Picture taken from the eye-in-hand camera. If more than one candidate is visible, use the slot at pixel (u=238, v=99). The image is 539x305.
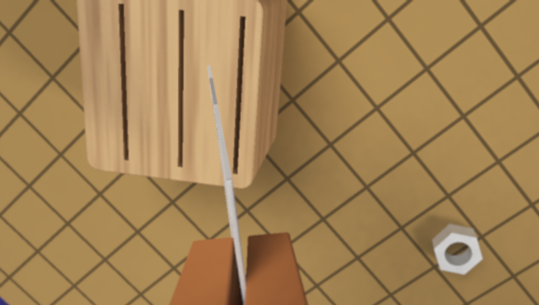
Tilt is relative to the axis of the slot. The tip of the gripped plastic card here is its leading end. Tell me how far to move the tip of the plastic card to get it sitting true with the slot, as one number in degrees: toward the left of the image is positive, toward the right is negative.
-16.4°
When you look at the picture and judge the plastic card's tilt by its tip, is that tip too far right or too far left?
The tip is too far left.
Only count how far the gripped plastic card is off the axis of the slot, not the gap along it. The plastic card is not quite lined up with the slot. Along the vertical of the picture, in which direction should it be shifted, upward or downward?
Upward
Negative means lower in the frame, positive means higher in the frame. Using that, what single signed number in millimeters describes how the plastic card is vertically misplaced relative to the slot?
-8.8 mm
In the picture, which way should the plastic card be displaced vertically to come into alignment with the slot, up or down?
Up
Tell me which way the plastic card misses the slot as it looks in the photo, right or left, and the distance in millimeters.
Right, 2.1 millimeters
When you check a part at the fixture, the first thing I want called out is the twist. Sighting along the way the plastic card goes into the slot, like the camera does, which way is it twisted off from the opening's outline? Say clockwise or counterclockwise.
counterclockwise
